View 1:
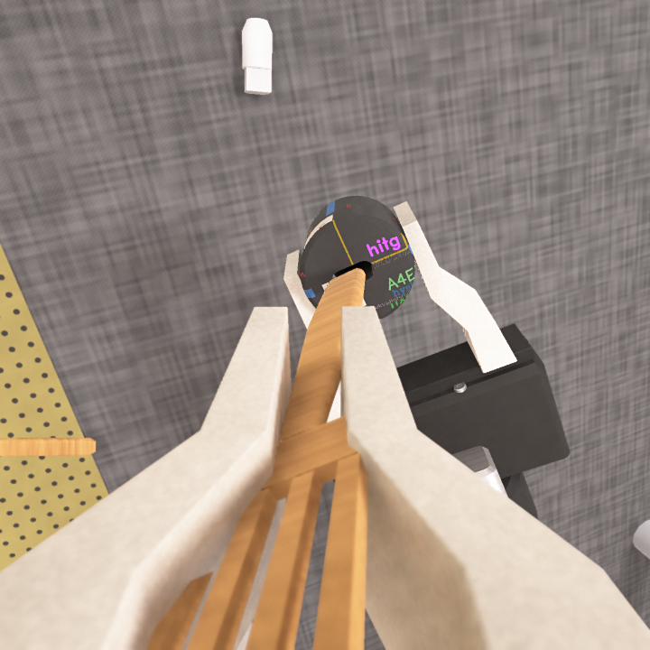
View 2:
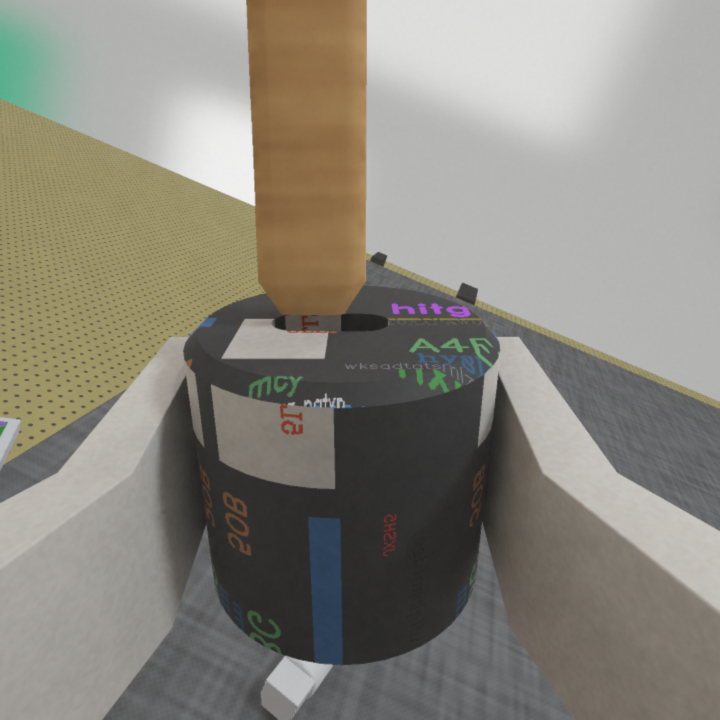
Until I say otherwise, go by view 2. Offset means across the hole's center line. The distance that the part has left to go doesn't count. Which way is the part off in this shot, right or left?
It's off to the left.

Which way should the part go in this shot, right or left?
It should go right.

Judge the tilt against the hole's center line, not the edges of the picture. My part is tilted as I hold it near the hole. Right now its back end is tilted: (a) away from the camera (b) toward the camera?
a

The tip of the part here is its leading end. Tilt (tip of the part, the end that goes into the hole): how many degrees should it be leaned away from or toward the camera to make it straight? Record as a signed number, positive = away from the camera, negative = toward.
9°
